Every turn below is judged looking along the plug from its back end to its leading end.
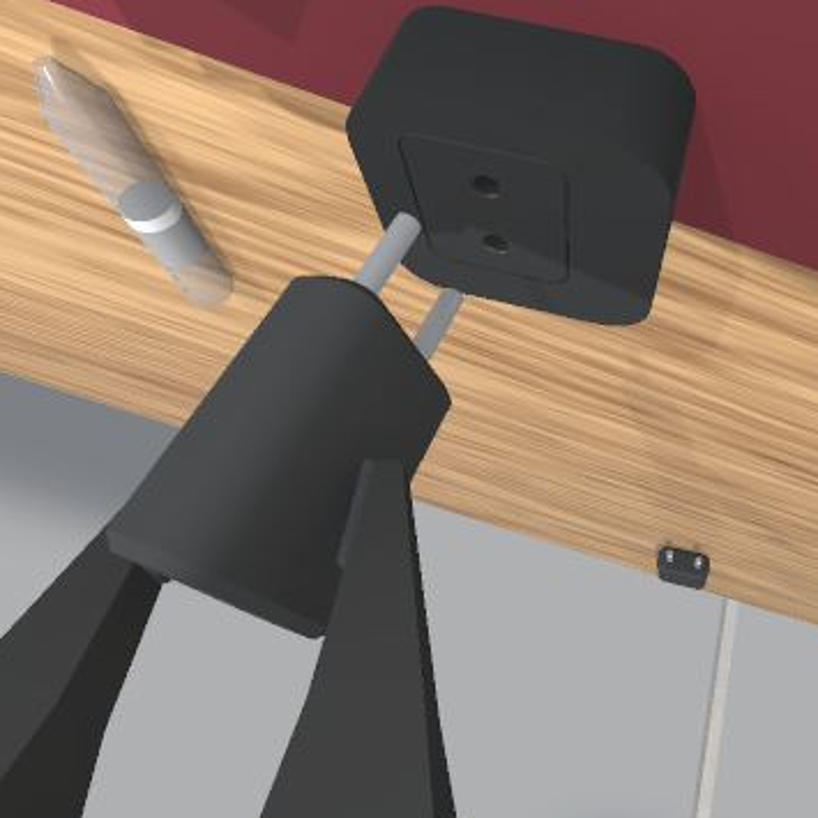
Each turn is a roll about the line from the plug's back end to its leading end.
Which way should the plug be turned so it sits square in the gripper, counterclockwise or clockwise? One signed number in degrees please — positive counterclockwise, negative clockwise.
-13

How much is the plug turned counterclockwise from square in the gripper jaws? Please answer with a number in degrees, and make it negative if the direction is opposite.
13
